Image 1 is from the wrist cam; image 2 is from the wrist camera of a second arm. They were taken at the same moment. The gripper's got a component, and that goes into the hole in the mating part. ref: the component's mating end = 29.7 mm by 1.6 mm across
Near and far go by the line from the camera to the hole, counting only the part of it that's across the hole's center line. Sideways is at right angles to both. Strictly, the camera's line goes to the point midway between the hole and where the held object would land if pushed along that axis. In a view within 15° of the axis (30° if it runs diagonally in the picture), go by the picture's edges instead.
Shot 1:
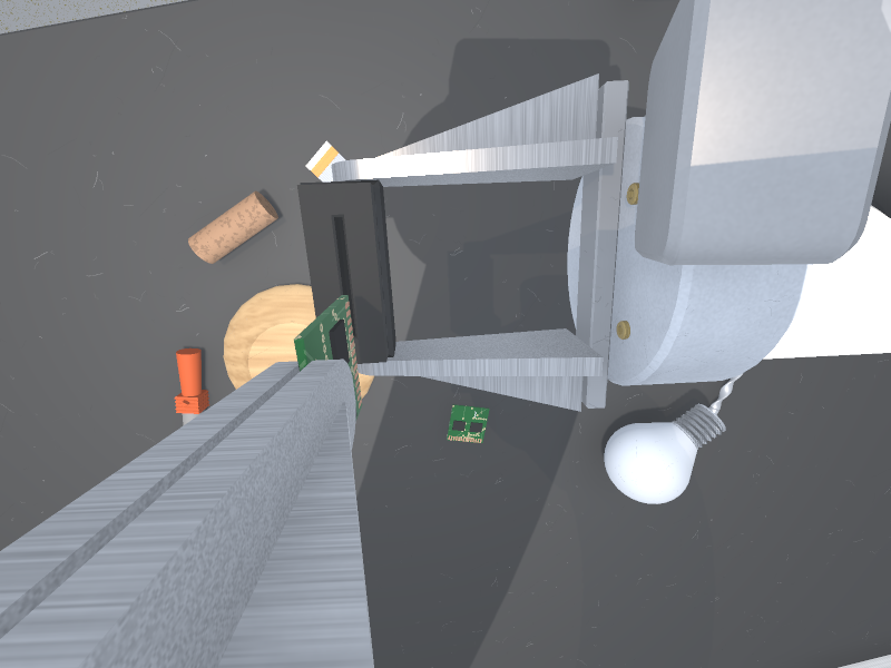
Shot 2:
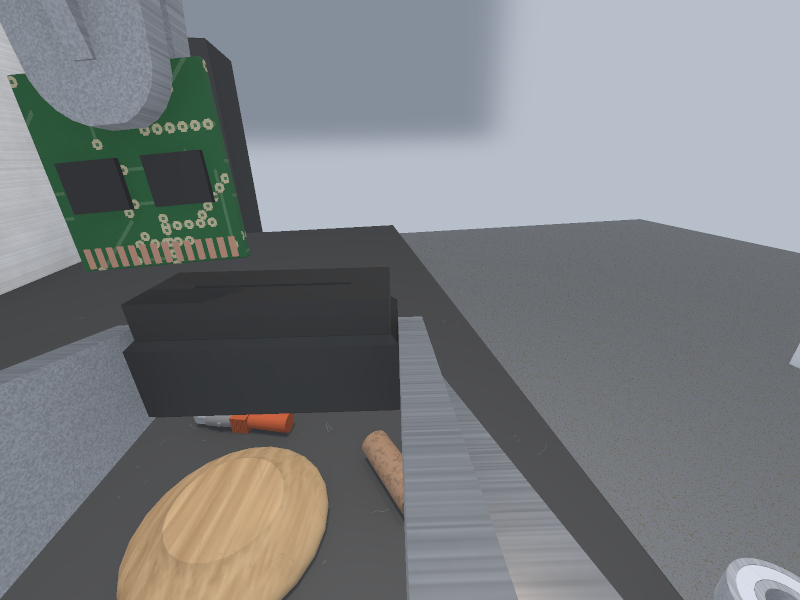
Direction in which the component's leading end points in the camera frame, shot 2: [0.09, 0.94, 0.33]
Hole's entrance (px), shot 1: (345, 279)
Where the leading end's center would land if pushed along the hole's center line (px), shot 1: (355, 347)

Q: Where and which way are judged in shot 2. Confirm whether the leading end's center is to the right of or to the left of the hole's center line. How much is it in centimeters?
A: Left, 1.6 cm

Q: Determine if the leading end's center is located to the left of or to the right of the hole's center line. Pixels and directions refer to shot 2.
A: Left
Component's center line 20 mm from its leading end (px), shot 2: (131, 144)

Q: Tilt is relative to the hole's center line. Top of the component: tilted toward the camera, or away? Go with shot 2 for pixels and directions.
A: Away

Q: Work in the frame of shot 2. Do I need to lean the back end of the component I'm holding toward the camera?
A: Yes.
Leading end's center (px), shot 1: (352, 352)
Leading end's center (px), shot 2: (169, 263)
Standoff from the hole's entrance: 0.5 cm
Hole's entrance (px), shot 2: (271, 283)
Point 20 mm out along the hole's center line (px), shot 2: (250, 171)
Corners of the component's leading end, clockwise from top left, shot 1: (341, 294), (348, 294), (362, 404), (356, 404)
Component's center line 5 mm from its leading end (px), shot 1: (347, 360)
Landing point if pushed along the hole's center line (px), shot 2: (176, 287)

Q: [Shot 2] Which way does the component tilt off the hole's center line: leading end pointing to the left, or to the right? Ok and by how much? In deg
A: Right, 1.1 degrees
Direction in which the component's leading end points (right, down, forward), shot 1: [-0.01, -0.33, 0.94]
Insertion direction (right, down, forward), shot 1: [-0.09, -0.26, 0.96]

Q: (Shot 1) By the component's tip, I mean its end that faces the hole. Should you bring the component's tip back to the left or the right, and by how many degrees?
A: The left, 4.3°

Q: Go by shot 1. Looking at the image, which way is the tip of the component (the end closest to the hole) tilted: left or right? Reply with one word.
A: right
